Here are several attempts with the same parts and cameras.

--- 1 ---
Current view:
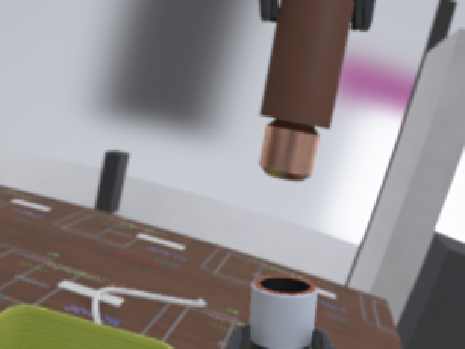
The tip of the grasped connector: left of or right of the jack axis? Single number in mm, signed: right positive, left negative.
-2.2
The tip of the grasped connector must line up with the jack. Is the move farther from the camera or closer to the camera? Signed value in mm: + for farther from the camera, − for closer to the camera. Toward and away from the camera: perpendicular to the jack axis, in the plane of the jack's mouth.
0.4

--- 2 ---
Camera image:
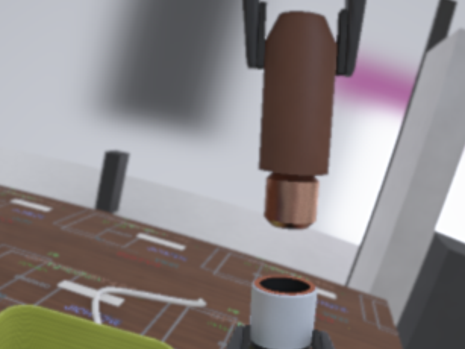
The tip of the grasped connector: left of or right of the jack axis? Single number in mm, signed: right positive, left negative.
0.0
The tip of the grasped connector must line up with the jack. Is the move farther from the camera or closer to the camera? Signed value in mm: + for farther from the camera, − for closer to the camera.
0.0

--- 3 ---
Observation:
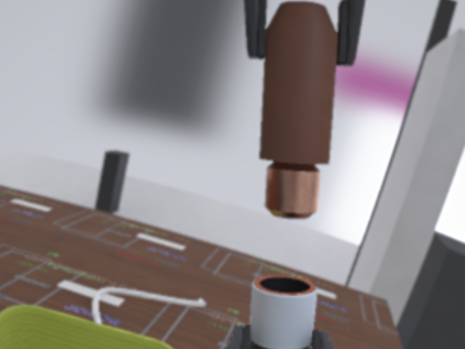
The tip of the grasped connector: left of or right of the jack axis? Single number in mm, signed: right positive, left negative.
0.0
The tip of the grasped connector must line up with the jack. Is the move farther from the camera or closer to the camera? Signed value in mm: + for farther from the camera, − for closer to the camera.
0.0

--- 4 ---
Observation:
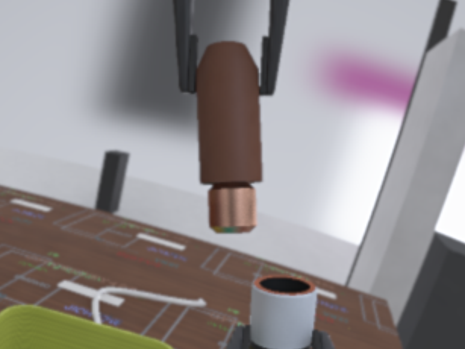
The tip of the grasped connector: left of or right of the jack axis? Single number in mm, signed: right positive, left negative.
-14.8
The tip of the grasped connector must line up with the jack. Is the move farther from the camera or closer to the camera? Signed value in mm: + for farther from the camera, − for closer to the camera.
-10.0

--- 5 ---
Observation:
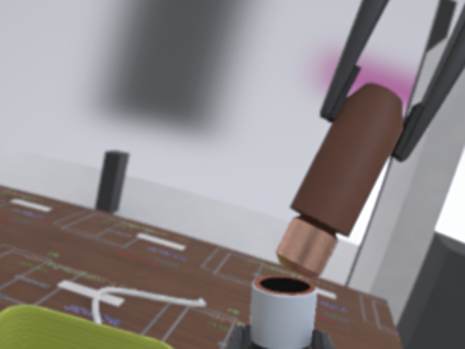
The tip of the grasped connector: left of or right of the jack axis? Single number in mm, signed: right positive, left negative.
2.3
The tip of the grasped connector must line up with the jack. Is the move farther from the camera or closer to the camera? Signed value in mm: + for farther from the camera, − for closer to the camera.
0.7

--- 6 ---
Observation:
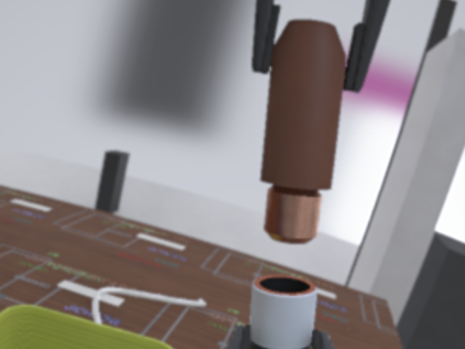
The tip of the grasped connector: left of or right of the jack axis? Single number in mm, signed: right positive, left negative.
0.3
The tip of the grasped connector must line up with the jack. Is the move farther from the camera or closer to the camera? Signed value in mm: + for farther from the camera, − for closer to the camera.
3.6

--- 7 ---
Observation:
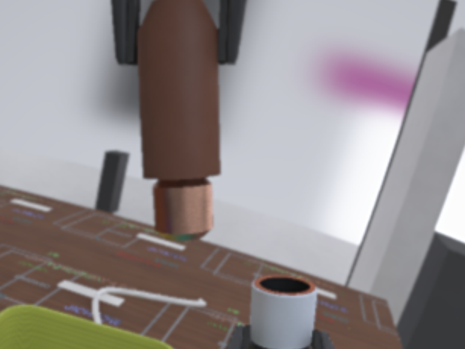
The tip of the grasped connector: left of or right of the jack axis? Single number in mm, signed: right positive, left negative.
-25.1
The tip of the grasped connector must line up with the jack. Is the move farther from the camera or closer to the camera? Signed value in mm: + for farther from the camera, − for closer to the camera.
13.2

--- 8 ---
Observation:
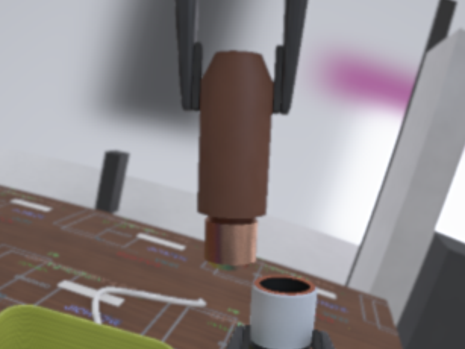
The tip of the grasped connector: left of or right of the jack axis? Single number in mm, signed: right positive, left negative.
-14.7
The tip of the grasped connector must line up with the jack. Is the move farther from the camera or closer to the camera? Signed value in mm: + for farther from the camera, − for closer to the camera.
1.5
